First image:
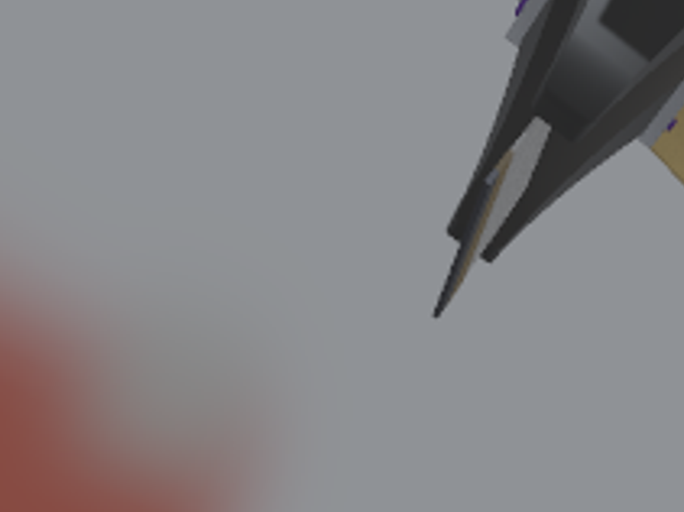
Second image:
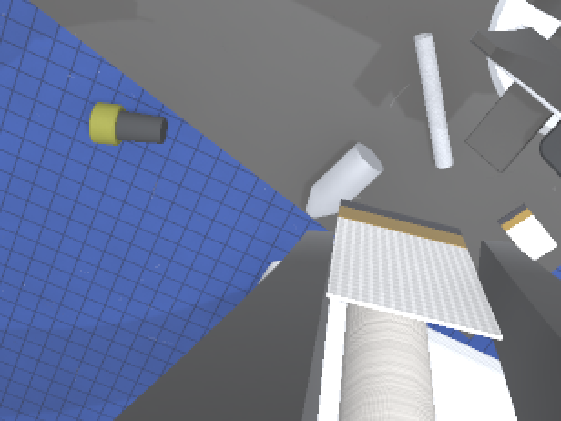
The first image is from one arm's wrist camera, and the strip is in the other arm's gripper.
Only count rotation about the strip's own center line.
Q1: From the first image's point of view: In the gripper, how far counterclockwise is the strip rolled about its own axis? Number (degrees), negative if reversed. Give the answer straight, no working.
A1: 11
